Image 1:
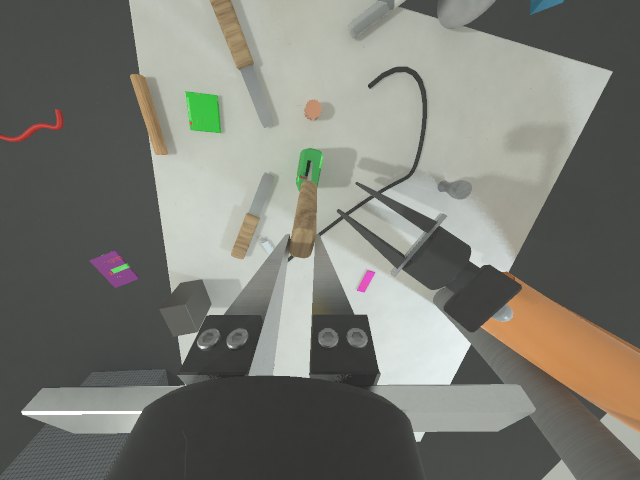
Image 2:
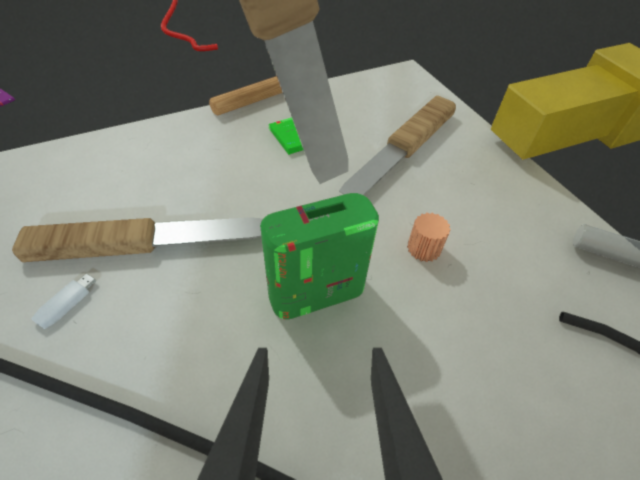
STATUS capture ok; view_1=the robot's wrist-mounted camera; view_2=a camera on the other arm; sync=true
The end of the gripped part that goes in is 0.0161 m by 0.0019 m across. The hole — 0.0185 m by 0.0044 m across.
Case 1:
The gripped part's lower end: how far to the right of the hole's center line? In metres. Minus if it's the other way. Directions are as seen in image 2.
0.0022

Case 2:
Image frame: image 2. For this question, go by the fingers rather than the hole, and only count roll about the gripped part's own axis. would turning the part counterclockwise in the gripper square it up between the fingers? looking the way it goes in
yes

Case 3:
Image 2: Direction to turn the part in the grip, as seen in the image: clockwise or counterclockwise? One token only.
counterclockwise

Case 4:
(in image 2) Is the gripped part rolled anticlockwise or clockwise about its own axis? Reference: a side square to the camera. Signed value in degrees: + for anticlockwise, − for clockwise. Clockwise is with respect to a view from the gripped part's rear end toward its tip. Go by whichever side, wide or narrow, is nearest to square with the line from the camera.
9

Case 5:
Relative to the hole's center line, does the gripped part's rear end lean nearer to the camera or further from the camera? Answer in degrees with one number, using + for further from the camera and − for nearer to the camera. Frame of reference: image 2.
-2

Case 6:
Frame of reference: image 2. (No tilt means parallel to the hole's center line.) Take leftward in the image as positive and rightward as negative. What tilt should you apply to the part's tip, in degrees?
16°
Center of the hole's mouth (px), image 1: (308, 168)
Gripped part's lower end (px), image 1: (310, 167)
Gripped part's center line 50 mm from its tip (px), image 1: (308, 185)
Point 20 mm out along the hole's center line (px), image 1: (309, 169)
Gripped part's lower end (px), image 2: (333, 177)
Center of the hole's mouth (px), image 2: (326, 210)
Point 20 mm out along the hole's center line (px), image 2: (328, 177)
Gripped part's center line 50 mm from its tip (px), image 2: (300, 70)
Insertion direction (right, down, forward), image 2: [-0.03, 0.63, 0.78]
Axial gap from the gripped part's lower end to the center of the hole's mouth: 0.0198 m
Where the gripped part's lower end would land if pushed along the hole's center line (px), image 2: (331, 209)
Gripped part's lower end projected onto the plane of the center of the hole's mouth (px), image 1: (308, 166)
